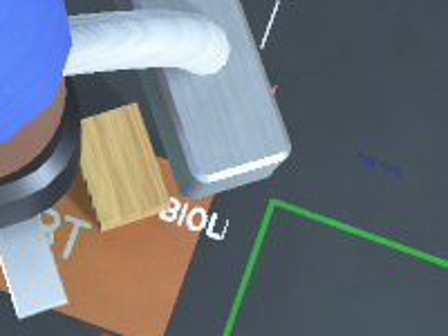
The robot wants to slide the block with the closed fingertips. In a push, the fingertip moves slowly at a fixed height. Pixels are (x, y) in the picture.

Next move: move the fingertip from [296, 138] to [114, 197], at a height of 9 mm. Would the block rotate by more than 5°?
Yes
